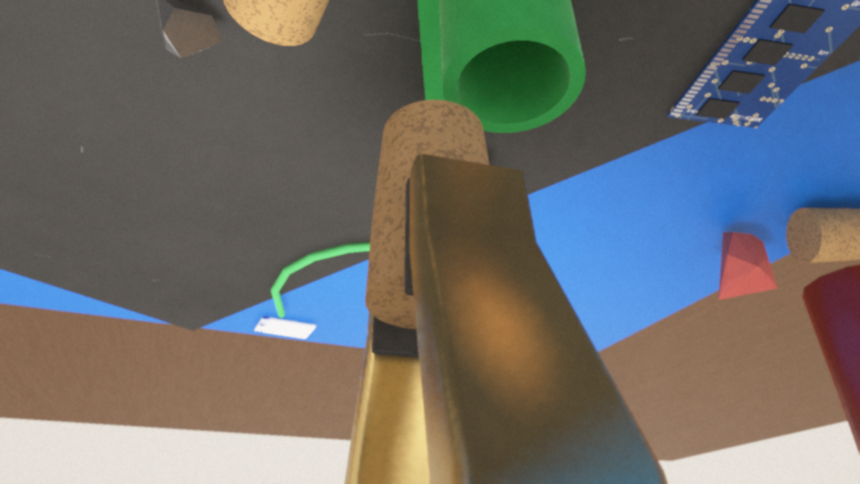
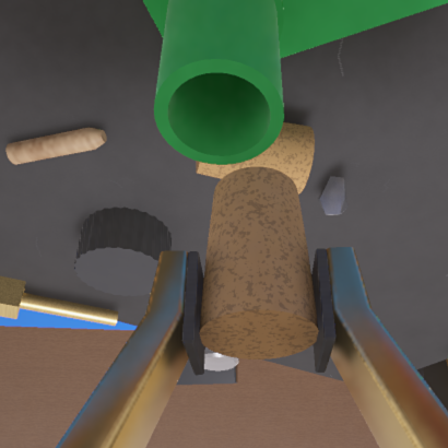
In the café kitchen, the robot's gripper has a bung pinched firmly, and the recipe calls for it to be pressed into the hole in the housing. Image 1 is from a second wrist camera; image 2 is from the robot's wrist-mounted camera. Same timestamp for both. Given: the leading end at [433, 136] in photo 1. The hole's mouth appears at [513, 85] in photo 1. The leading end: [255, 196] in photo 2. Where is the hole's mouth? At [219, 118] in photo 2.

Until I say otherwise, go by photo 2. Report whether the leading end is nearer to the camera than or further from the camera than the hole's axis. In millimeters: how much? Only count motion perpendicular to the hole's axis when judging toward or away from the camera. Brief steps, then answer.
Photo 2: leading end at [255, 196], hole at [219, 118]
Photo 1: leading end at [433, 136], hole at [513, 85]
Let g be the gap along the axis, d the offset away from photo 2's camera, and s the offset to the right in photo 2
s ≈ 9.8 mm
In photo 2 it looks 20.0 mm out along the axis: 0.64 g + 0.76 d - 0.04 s = 20.0
In photo 1 it looks 8.2 mm out along the axis: 0.71 g - 0.36 d + 0.61 s = 8.2
Solving: g = 11.7 mm, d = 17.0 mm
Answer: Further, 17.0 mm
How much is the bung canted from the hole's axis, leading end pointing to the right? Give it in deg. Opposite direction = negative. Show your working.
Leading end at [255, 196]
30 mm back along its center line: [257, 290]
If it were straight, that would be at [258, 290]
The difference has a component of 0.1 px to the left
At about 4.08 px/mm, that's 0.1 / 4.08 = 0.0 mm
Its tail end leans asin(0.0 / 30) = 0° that way
Answer: 0
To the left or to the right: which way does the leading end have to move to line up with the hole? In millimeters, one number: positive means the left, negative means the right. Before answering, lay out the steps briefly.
Leading end at [255, 196], hole at [219, 118]
Gap along the axis ≈ 11.7 mm
Pushed straight in, it lands at [255, 165]
Its miss has a component of 35.8 px to the right
Scale that way ≈ 3.65 px/mm
Offset = 35.8 / 3.65 = 9.8 mm
Answer: 9.8
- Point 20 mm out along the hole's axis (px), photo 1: [521, 151]
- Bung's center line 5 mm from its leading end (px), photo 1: [433, 152]
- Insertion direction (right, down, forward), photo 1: [-0.02, -0.86, 0.50]
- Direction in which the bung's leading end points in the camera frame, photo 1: [-0.01, -0.86, 0.51]
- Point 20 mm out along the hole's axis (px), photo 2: [217, 175]
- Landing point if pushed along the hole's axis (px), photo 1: [432, 98]
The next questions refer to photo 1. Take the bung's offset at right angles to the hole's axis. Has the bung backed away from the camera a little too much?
Yes
